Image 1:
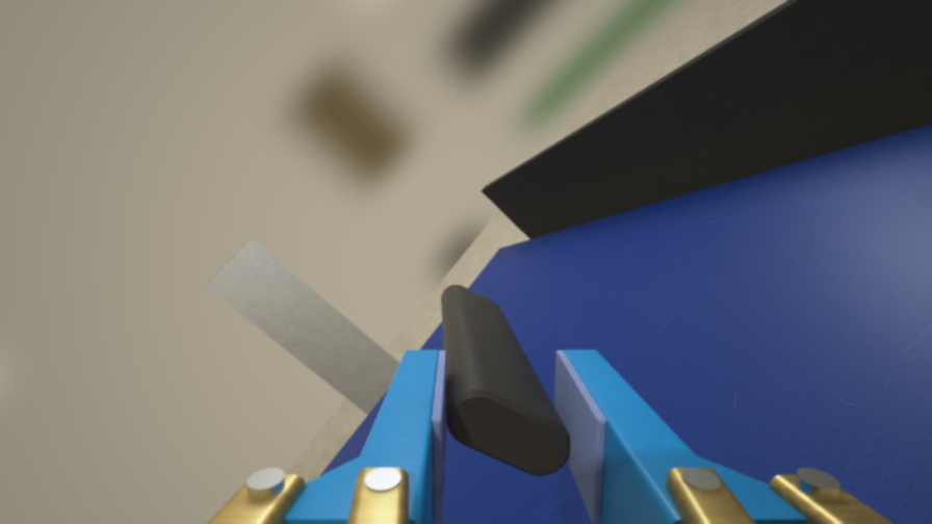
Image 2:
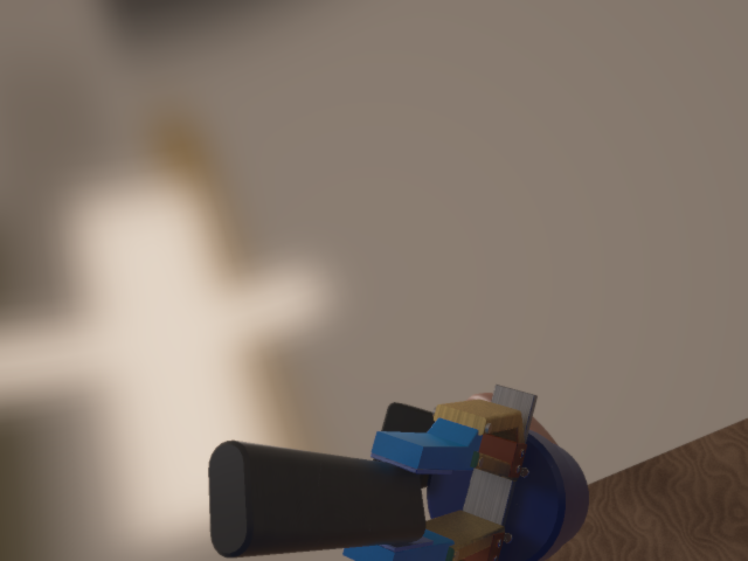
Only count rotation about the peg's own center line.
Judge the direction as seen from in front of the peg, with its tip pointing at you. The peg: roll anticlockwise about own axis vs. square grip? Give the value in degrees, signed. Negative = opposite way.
+27

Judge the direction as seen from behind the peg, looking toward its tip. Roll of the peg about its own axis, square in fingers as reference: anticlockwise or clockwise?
Clockwise

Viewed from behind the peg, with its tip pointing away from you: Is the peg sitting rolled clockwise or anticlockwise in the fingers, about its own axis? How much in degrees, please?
27° clockwise

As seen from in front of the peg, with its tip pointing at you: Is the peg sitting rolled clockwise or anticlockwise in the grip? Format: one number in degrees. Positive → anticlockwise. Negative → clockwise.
+27
